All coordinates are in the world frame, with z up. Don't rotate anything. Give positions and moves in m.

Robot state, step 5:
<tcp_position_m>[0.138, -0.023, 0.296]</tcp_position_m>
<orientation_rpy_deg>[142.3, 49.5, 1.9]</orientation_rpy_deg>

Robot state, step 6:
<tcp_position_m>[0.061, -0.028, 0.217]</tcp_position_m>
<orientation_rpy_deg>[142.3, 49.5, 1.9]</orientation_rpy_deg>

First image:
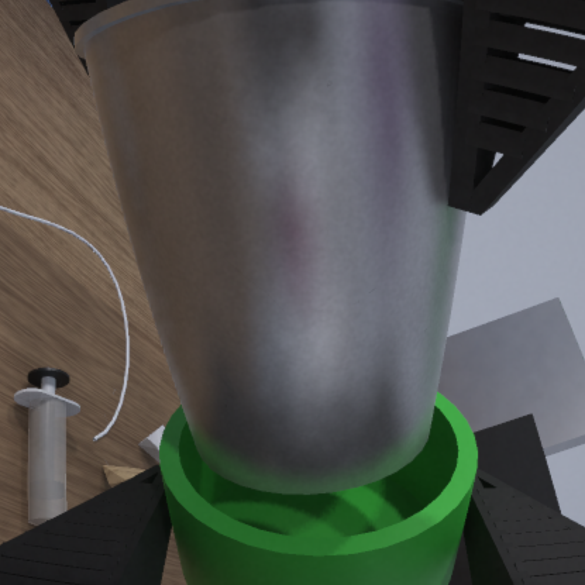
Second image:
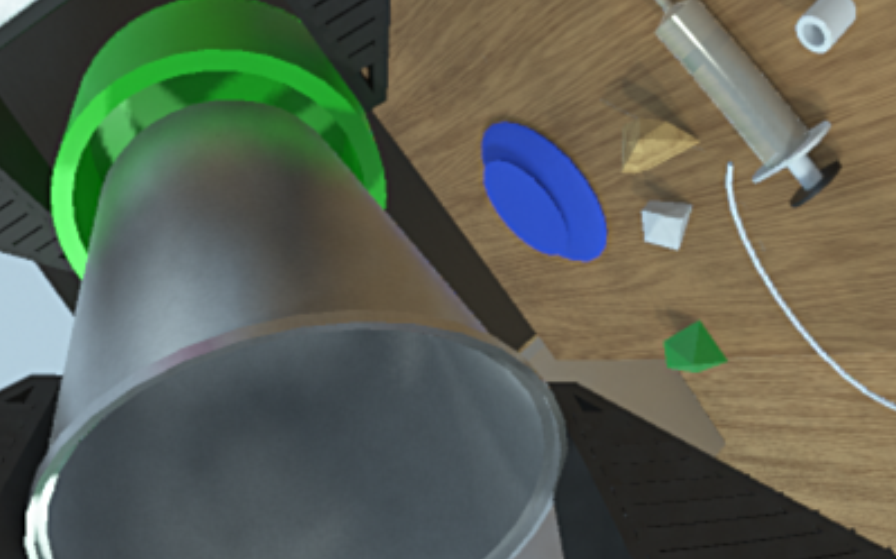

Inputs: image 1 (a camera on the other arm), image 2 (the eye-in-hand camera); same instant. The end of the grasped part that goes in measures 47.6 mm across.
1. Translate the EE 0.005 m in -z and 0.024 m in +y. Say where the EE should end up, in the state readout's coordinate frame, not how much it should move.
[0.061, -0.004, 0.212]

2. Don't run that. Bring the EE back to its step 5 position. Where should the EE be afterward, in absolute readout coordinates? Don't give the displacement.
[0.138, -0.023, 0.296]

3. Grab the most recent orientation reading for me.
[142.3, 49.5, 1.9]
